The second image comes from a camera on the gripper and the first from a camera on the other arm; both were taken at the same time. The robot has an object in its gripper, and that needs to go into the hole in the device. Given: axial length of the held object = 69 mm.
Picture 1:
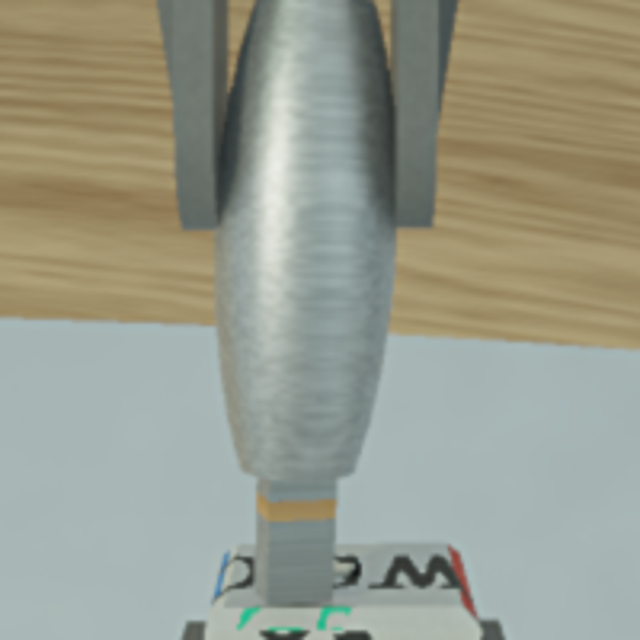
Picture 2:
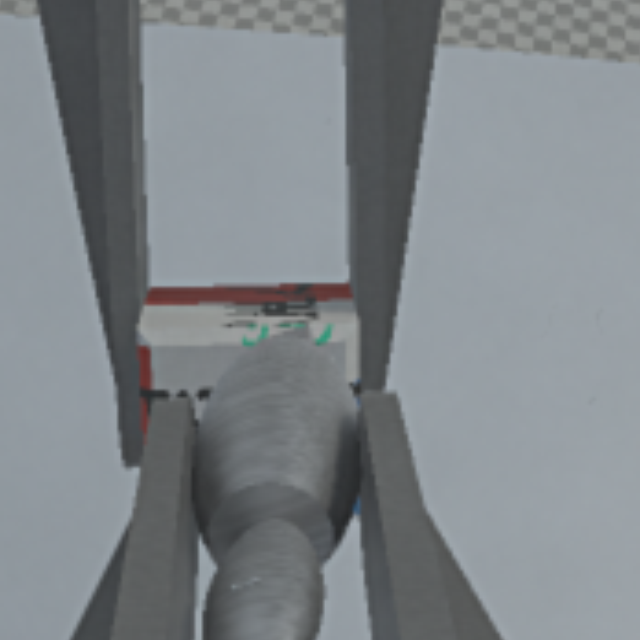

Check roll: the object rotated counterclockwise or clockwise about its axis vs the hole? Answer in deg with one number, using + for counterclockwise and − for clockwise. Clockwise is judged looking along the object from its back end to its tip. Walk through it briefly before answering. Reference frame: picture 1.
Across its tip, its midline runs from (260,599) to (325,594)
Matched to the hole, that would run from (259,595) to (327,598)
So it's rolled about 19° counterclockwise
Answer: 19
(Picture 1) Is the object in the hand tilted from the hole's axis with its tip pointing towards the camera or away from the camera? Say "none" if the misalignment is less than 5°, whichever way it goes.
none
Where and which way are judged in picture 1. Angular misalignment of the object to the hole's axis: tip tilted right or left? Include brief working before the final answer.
Tip at (293,597)
30 mm back along its center line: (306,222)
If it were straight, that would be at (288,222)
The difference has a component of 18.1 px right
At about 13.1 px/mm, that's 18.1 / 13.1 = 1.4 mm
Its back end leans asin(1.4 / 30) = 3° that way, so its tip points left
Answer: left
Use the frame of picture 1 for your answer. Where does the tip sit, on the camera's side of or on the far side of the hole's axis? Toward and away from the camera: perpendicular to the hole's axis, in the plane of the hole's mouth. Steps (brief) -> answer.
Picture 1: tip at (293,597), hole at (325,568)
Picture 2: tip at (288,348), hole at (266,441)
Let g be the gap along the axis, d the offset away from picture 1's camera, and s the offset to the right in picture 1
s ≈ -2.7 mm
In picture 1 it looks -2.3 mm out along the axis: 0.95 g + 0.31 d = -2.3
In picture 2 it looks -9.2 mm out along the axis: 0.32 g + 0.95 d + 0.04 s = -9.2
Solving: g = 0.8 mm, d = -9.8 mm
Answer: camera's side
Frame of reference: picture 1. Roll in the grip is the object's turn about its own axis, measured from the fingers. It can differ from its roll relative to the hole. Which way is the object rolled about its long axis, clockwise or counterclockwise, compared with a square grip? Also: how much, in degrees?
counterclockwise, 19°
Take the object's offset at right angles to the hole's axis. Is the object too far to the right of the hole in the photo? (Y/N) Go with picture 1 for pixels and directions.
N
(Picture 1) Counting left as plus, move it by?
-2.7 mm
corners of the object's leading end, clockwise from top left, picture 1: (254,592), (318,588), (332,601), (266,606)
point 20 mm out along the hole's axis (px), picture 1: (323,341)
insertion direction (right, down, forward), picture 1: [0.00, 0.96, 0.29]
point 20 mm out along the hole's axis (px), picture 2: (267,511)
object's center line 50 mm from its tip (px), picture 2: (268,553)
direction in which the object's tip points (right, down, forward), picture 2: [-0.01, -0.28, 0.96]
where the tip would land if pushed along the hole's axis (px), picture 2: (288,346)
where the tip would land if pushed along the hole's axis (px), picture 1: (293,606)
